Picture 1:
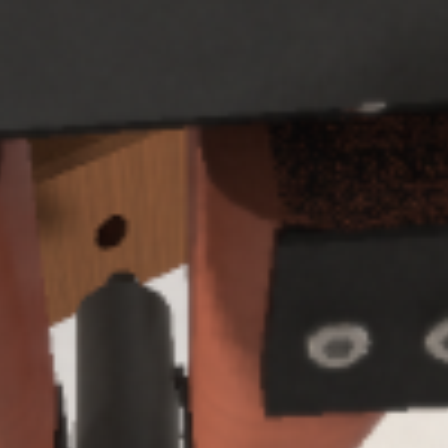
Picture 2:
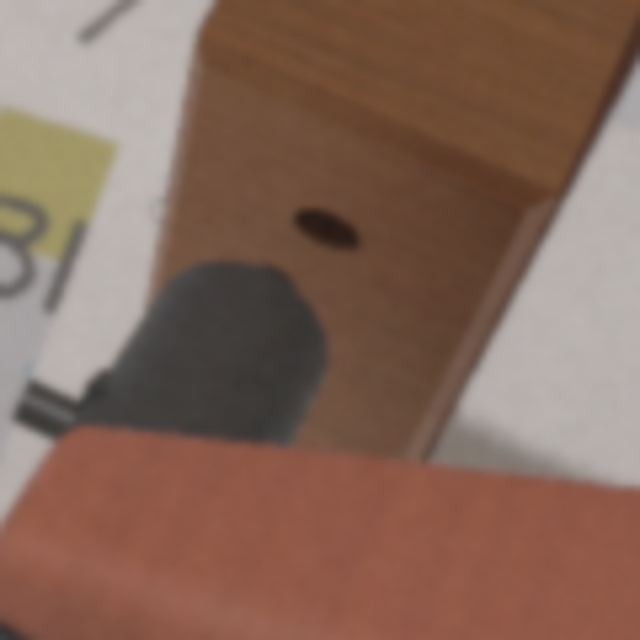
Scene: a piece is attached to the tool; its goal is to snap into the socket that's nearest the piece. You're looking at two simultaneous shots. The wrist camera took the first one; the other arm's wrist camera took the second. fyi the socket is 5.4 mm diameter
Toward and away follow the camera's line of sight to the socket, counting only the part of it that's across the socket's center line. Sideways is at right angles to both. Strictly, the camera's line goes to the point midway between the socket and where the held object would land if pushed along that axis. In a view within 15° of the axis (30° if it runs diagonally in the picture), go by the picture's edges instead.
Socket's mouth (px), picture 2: (326, 229)
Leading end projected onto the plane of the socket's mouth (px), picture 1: (92, 251)
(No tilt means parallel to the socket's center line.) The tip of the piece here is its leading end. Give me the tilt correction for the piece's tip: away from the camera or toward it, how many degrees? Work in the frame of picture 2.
Toward the camera, 29°
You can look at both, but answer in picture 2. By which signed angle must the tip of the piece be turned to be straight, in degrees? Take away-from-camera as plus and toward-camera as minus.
-29°
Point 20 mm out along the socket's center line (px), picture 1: (189, 313)
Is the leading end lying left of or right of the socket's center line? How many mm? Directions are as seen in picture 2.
Left, 2 mm
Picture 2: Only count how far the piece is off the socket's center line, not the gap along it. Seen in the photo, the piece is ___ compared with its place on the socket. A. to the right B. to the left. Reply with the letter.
B
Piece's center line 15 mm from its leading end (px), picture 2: (201, 404)
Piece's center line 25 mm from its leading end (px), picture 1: (127, 419)
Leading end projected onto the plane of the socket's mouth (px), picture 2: (312, 199)
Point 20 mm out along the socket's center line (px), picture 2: (214, 458)
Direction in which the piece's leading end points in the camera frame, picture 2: [0.33, -0.50, 0.80]
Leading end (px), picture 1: (122, 283)
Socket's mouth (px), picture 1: (111, 232)
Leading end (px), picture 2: (266, 290)
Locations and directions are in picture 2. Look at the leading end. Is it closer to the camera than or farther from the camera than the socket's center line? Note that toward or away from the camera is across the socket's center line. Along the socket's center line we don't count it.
Closer
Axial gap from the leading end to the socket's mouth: 8 mm
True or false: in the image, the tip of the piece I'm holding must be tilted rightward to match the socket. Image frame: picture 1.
False
